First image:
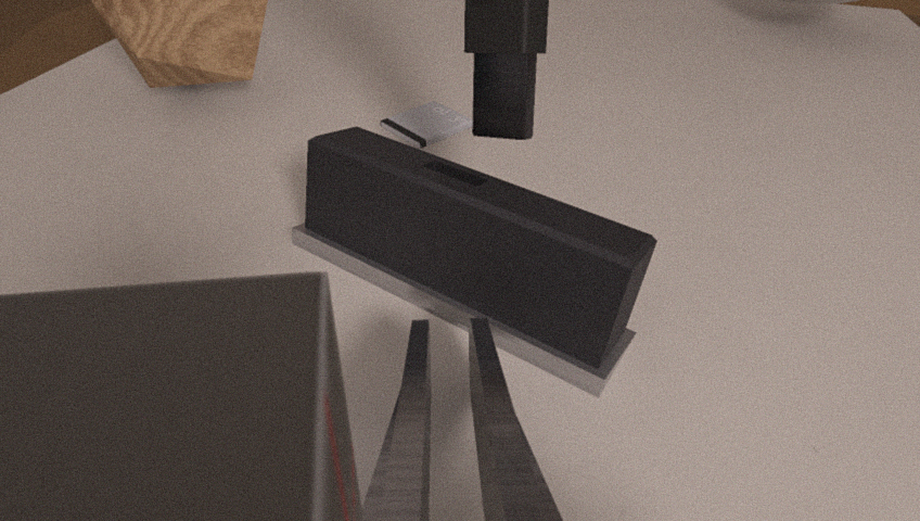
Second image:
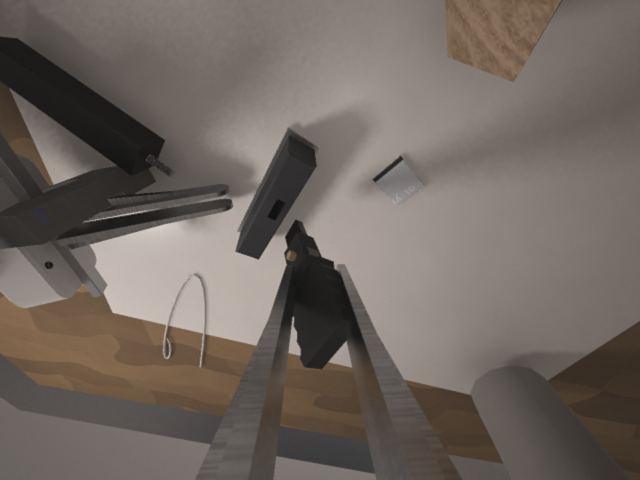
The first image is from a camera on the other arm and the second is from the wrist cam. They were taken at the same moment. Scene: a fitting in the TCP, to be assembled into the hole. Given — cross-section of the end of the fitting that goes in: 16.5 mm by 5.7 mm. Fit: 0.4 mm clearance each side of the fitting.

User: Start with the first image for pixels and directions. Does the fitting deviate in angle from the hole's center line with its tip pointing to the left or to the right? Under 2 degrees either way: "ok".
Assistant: right

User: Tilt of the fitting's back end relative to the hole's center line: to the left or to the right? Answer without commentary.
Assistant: left

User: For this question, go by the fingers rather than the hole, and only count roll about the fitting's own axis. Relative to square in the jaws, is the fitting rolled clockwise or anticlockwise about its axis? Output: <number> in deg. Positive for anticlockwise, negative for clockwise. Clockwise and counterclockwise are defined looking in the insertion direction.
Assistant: -32

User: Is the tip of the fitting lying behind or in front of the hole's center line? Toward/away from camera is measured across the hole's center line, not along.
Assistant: behind

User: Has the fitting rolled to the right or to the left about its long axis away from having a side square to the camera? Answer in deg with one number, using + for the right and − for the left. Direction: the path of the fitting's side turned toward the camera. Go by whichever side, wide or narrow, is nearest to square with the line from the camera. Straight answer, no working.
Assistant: -30

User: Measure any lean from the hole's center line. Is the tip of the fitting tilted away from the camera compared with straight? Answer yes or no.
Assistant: no

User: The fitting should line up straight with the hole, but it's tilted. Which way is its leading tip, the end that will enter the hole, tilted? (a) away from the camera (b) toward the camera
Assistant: b
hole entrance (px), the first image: (454, 172)
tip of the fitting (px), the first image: (502, 137)
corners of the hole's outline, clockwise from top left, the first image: (420, 165), (435, 160), (489, 180), (476, 186)
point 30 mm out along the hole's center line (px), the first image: (474, 55)
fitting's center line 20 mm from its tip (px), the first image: (504, 60)
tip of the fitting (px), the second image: (293, 229)
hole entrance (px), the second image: (276, 210)
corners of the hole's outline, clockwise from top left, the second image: (277, 198), (286, 202), (275, 220), (266, 217)
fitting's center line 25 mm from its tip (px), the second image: (299, 249)
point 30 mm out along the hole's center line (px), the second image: (273, 238)
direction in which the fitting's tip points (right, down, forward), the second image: [-0.25, -0.52, 0.82]
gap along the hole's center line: 8 mm
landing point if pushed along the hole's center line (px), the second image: (293, 222)
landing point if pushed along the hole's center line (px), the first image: (496, 165)

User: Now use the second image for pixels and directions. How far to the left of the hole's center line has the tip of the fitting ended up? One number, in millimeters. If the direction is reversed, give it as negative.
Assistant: -13

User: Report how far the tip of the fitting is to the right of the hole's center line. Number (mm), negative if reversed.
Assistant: +13
